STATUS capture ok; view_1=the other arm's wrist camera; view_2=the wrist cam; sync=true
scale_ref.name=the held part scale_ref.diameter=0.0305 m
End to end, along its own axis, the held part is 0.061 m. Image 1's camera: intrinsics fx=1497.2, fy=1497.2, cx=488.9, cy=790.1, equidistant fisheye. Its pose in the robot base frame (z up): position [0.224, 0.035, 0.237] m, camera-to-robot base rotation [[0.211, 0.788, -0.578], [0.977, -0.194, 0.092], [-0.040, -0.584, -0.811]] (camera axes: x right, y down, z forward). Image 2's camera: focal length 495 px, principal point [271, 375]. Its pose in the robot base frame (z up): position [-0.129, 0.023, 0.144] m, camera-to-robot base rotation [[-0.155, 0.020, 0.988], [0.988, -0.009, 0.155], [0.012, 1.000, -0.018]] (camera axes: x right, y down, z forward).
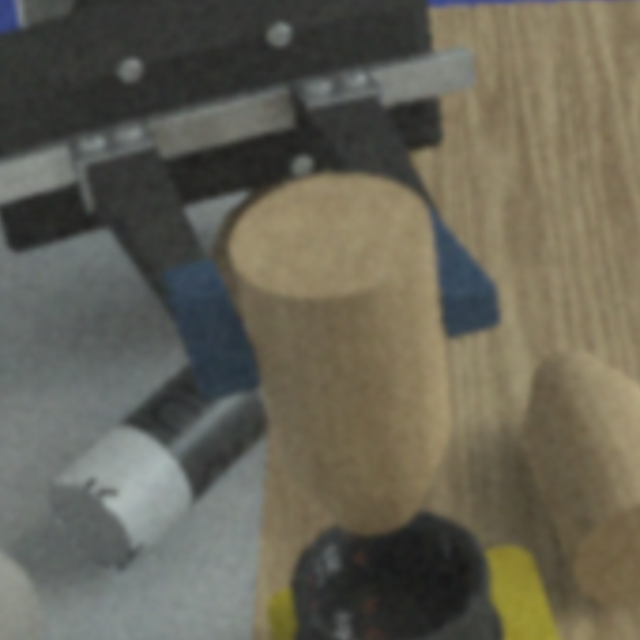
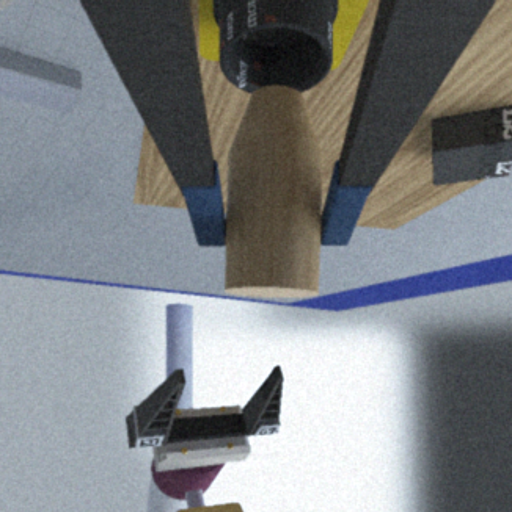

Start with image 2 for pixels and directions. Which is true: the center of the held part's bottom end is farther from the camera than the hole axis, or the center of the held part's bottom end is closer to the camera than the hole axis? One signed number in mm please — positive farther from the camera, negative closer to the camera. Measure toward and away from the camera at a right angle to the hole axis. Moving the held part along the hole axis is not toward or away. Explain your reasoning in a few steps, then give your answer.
Image 2: tip at [277, 99], hole at [276, 65]
Image 1: tip at [373, 499], hole at [389, 575]
Let g be the gap along the axis, d the offset away from image 2's camera, and s the offset to the right in image 2
s ≈ 0.2 mm
In image 2 it looks 9.3 mm out along the axis: 0.84 g + 0.55 d = 9.3
In image 1 it looks 14.1 mm out along the axis: 0.7 g - 0.69 d + 0.18 s = 14.1
Solving: g = 14.7 mm, d = -5.5 mm
Final answer: -5.5
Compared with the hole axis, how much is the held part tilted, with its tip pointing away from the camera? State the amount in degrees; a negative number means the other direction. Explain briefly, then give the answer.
Tip at [277, 99]
50 mm back along its center line: [272, 258]
If it were straight, that would be at [279, 255]
The difference has a component of 3.2 px farther from the camera
At about 0.81 px/mm, that's 3.2 / 0.81 = 4.0 mm
Its tail end leans asin(4.0 / 50) = 5° that way, so its tip points closer to the camera
Final answer: -5
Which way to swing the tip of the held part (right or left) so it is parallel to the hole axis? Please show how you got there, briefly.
Tip at [277, 99]
50 mm back along its center line: [272, 258]
If it were straight, that would be at [279, 255]
The difference has a component of 6.7 px left
At about 3.13 px/mm, that's 6.7 / 3.13 = 2.1 mm
Its tail end leans asin(2.1 / 50) = 2° that way, so its tip points right
Final answer: left
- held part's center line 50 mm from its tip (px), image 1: [338, 288]
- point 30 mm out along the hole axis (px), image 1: [374, 453]
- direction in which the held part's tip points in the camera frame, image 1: [0.05, 0.51, 0.86]
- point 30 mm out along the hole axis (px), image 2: [277, 155]
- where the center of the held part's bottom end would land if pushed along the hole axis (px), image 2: [276, 54]
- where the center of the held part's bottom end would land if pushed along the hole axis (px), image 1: [381, 555]
